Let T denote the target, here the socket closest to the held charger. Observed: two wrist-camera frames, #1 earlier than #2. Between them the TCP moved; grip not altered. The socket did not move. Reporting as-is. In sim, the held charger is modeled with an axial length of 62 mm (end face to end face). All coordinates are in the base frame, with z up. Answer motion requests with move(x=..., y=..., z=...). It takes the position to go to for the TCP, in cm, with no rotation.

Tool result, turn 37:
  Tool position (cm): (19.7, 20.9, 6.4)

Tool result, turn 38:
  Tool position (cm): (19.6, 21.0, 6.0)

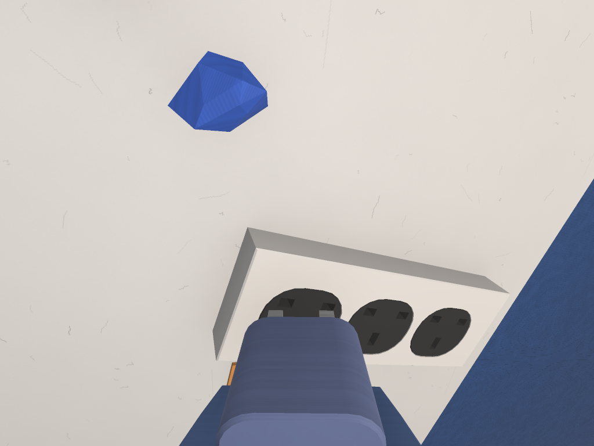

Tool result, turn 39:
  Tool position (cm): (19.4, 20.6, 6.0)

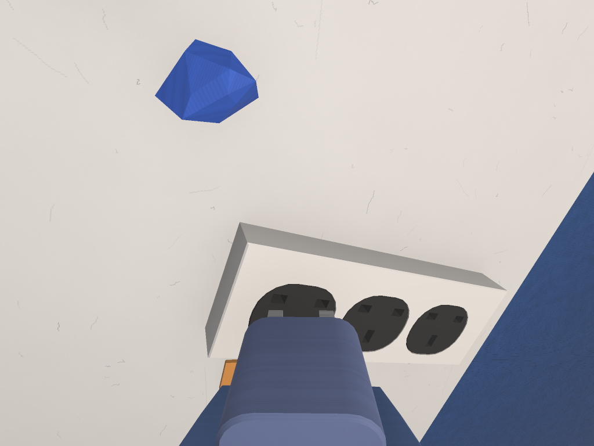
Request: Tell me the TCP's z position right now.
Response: 6.0
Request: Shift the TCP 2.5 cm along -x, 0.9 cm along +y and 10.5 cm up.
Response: move(x=16.9, y=21.5, z=16.5)
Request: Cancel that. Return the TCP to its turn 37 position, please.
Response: move(x=19.7, y=20.9, z=6.4)
